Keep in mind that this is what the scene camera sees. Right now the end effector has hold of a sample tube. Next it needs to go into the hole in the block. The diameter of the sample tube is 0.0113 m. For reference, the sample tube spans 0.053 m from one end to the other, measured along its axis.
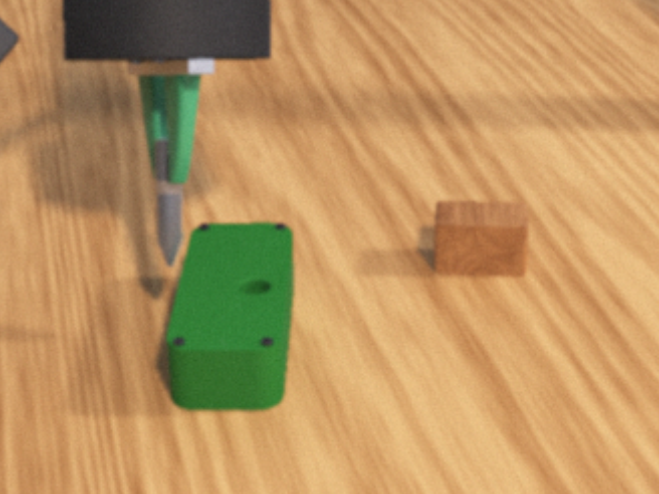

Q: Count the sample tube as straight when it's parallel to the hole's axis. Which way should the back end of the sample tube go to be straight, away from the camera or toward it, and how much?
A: Toward the camera, 21 degrees.
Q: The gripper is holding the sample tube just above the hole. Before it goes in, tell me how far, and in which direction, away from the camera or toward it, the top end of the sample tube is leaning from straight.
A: 21 degrees, away from the camera
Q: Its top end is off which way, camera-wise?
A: Away from the camera.
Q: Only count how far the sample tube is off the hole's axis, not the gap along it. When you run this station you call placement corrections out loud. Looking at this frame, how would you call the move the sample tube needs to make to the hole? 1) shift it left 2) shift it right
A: 2
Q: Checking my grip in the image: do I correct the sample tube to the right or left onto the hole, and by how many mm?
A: Right, 34 mm
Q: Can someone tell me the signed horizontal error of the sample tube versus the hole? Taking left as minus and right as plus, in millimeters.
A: -34 mm
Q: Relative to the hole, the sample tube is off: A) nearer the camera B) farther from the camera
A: B
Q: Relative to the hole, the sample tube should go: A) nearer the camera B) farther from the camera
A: A
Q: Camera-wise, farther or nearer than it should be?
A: Farther
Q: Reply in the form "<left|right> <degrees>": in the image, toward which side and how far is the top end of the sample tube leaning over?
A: right 3
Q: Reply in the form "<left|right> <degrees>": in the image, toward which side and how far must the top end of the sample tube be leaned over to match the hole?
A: left 3
